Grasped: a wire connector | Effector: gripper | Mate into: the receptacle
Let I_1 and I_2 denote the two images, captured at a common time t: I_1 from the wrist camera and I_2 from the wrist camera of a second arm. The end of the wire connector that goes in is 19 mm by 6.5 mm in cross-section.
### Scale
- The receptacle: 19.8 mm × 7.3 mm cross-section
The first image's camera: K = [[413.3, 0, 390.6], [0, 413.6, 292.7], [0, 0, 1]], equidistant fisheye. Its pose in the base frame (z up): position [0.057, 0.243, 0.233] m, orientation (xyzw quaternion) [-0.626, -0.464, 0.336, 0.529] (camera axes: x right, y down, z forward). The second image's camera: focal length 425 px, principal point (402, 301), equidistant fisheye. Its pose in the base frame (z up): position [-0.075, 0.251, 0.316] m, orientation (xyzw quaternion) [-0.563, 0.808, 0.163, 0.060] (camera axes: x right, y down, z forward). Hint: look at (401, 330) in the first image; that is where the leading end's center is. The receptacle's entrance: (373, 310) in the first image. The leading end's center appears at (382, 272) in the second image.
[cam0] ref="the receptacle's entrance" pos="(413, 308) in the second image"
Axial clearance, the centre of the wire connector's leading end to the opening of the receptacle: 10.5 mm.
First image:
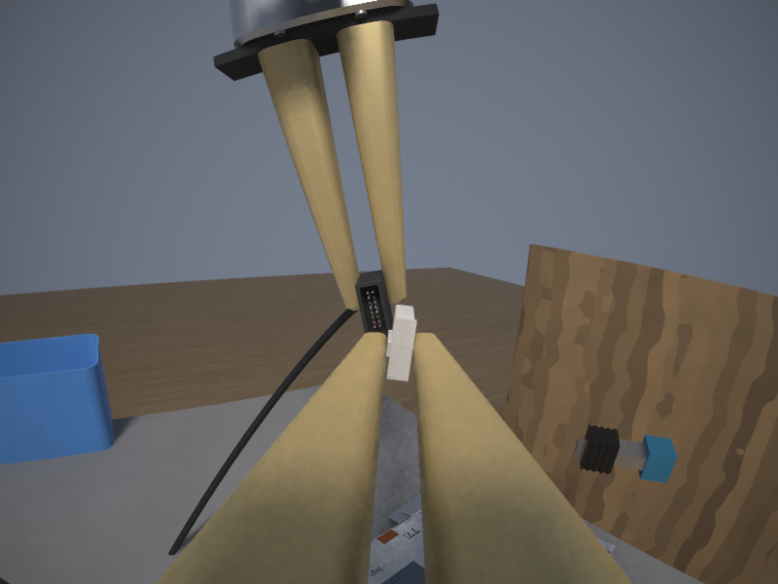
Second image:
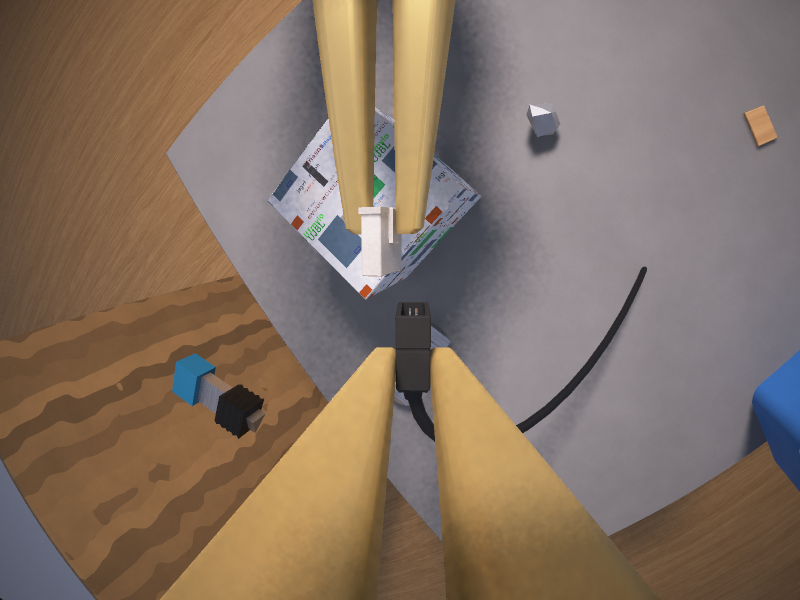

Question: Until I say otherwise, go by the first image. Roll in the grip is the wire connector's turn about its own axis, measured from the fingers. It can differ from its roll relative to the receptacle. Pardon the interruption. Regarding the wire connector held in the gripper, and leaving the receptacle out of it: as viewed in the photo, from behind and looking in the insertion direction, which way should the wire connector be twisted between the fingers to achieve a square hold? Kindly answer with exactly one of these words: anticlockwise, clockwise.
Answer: anticlockwise
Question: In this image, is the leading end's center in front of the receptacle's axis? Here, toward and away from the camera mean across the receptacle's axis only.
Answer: no
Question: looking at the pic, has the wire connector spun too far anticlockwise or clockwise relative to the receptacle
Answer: clockwise
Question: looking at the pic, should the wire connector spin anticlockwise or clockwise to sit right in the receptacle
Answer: anticlockwise
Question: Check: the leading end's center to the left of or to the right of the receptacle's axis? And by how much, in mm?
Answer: right, 11.1 mm
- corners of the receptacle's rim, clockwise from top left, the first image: (359, 288), (377, 284), (387, 333), (369, 336)
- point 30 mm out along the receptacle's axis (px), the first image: (367, 336)
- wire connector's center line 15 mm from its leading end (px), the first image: (401, 344)
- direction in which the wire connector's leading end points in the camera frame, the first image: [0.02, -0.23, 0.97]
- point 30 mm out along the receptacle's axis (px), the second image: (413, 211)
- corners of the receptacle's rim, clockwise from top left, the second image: (402, 302), (424, 302), (425, 315), (400, 315)
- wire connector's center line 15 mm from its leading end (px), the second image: (382, 226)
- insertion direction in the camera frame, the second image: [0.01, 0.98, 0.18]
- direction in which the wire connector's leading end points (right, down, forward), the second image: [0.01, 0.98, 0.18]
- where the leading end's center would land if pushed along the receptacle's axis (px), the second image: (383, 304)
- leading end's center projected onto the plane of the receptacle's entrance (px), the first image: (401, 321)
